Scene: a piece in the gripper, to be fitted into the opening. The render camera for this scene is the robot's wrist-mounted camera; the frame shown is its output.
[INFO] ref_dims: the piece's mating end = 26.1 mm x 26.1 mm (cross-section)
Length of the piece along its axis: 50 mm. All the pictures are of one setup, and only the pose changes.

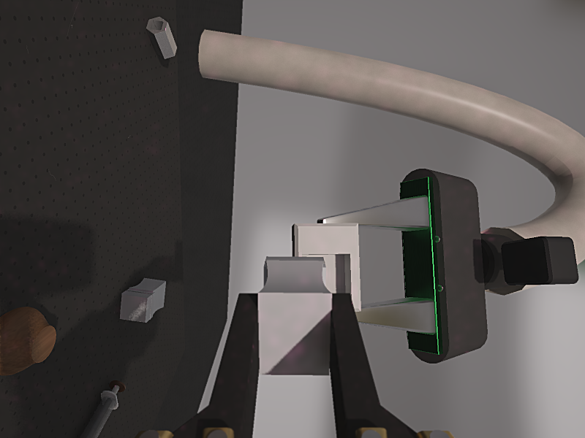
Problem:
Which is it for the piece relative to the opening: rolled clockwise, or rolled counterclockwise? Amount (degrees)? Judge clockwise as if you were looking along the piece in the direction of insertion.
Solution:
clockwise, 1 deg

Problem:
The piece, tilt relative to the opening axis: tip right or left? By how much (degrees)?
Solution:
right, 5 deg

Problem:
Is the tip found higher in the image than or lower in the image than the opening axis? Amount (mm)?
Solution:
lower, 0.9 mm

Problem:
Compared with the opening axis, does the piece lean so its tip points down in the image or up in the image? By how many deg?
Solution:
up, 18 deg

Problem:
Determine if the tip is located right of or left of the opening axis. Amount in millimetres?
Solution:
left, 19.3 mm

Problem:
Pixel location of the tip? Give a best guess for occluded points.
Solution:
(294,282)

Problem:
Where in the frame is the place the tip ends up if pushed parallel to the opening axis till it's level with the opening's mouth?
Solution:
(290,280)

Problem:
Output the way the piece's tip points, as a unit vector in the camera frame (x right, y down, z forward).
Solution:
[0.00, -0.20, 0.98]

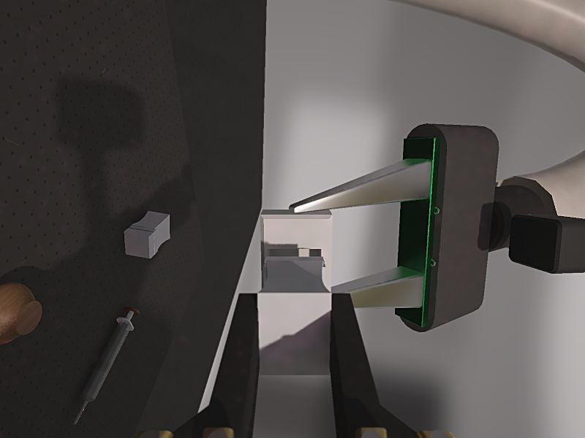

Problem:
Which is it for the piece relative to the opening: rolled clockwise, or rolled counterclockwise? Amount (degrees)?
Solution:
0 deg

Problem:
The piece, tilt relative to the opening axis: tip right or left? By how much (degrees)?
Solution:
0 deg

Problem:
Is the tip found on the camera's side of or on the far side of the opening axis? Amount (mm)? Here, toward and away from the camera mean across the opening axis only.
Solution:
0.0 mm

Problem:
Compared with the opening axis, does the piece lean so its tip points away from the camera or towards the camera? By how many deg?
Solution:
0 deg

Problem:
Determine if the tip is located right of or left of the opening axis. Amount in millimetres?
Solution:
0.0 mm

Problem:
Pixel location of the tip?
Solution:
(294,282)

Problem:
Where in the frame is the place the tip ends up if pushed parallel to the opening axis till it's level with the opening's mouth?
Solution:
(294,274)

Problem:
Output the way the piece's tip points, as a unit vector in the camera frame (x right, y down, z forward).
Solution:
[0.00, -0.20, 0.98]

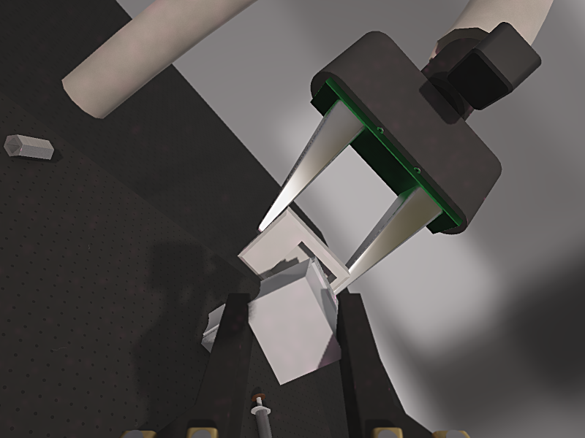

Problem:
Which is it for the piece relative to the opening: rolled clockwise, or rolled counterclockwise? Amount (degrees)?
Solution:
clockwise, 17 deg

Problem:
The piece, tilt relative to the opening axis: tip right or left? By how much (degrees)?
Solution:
right, 3 deg

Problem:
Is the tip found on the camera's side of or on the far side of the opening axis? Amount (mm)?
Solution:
far side, 2.3 mm

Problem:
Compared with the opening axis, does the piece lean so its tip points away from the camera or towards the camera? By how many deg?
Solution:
away, 4 deg

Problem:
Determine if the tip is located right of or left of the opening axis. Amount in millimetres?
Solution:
right, 1.6 mm

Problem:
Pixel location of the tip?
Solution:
(303,291)

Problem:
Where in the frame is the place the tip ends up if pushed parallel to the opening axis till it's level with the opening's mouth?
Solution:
(303,281)

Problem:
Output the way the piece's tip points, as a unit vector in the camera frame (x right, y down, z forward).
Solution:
[0.09, -0.09, 0.99]

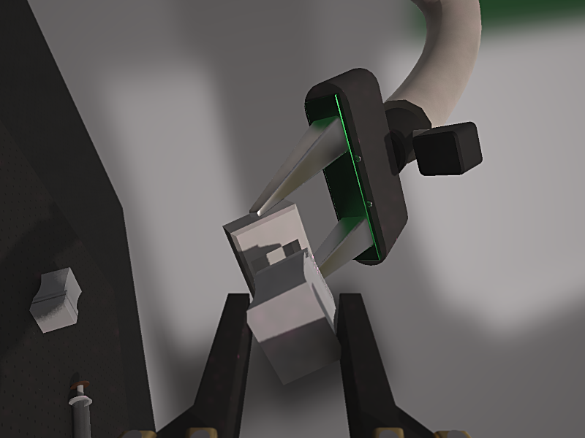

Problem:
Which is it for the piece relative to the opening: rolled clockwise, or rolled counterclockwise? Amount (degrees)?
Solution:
counterclockwise, 7 deg

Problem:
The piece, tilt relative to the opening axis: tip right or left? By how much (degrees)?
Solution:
right, 24 deg

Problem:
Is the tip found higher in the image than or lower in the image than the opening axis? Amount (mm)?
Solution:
0.0 mm

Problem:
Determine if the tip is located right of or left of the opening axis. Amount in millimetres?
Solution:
0.0 mm

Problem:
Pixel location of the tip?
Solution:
(294,282)

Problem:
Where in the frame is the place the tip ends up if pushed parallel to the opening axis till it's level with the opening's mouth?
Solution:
(283,272)

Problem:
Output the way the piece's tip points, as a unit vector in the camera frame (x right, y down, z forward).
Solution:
[0.00, -0.20, 0.98]

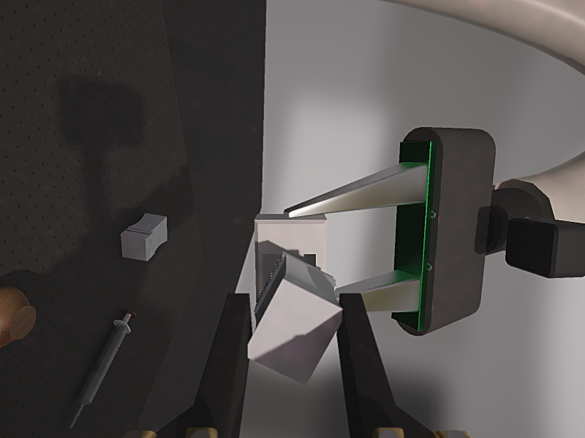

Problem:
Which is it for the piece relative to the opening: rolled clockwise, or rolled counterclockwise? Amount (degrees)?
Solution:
clockwise, 27 deg

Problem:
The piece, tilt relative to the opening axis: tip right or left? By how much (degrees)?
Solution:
0 deg

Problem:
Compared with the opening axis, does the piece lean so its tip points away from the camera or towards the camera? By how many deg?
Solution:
away, 3 deg

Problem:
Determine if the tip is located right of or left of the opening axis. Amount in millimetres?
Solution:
right, 3.0 mm

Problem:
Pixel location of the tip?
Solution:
(295,287)

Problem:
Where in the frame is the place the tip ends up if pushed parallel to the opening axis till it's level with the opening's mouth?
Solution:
(295,279)

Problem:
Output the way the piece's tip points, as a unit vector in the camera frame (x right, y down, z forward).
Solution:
[0.01, -0.15, 0.99]

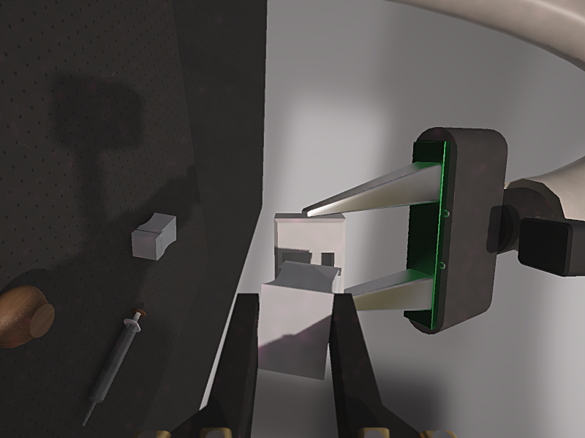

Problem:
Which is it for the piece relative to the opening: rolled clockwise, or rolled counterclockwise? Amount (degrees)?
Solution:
clockwise, 5 deg

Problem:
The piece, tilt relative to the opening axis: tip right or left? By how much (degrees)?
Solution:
right, 9 deg

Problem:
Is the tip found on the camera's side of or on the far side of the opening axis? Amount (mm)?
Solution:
far side, 1.7 mm

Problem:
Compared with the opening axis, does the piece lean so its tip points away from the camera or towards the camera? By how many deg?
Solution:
away, 7 deg

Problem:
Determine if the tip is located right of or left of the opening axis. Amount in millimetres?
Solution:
right, 0.8 mm

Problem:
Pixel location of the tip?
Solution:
(310,290)

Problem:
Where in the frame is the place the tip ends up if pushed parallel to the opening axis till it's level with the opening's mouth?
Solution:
(309,280)

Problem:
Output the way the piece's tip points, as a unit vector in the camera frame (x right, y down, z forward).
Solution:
[0.16, -0.10, 0.98]

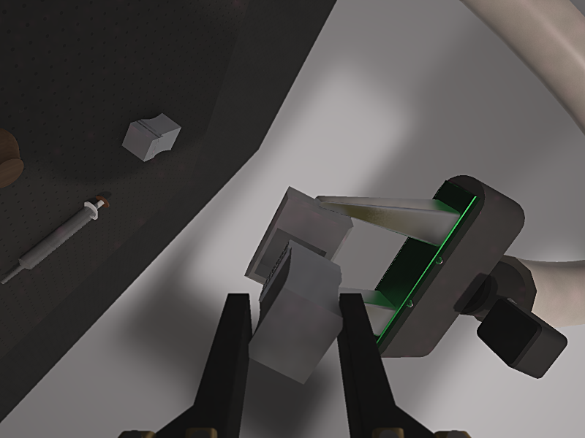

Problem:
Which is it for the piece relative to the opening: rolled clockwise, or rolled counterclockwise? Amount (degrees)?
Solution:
clockwise, 2 deg

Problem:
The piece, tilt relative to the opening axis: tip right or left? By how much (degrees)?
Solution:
right, 1 deg

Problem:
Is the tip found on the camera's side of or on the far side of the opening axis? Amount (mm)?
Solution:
far side, 1.8 mm

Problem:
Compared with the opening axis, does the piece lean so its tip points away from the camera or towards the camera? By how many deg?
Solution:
towards, 1 deg

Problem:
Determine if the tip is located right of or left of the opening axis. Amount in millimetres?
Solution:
right, 6.1 mm

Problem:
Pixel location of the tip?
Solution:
(301,274)

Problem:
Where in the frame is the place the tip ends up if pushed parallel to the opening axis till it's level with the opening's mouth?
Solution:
(301,267)

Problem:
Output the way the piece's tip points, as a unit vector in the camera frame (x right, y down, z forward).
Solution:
[0.07, -0.30, 0.95]

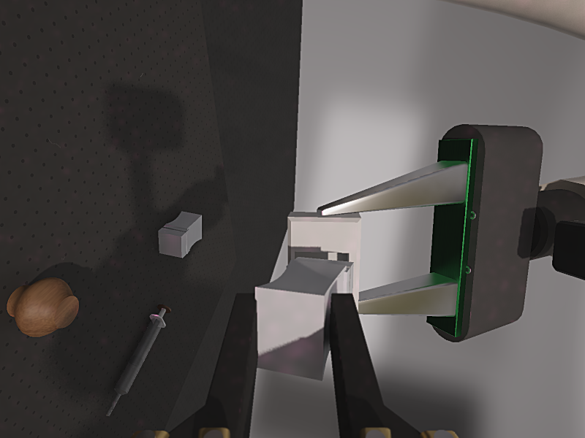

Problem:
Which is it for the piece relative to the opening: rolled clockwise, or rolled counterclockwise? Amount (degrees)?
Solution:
0 deg

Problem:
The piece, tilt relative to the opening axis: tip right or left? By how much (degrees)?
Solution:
right, 14 deg

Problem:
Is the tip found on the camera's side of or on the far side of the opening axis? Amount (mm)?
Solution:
far side, 0.1 mm

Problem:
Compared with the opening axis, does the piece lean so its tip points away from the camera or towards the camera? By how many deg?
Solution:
away, 1 deg

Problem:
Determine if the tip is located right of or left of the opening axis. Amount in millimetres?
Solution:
right, 2.0 mm

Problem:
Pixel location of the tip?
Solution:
(325,285)

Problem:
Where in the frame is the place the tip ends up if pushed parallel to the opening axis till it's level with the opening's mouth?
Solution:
(325,278)

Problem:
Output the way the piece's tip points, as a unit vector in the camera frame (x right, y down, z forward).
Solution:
[0.33, -0.17, 0.93]
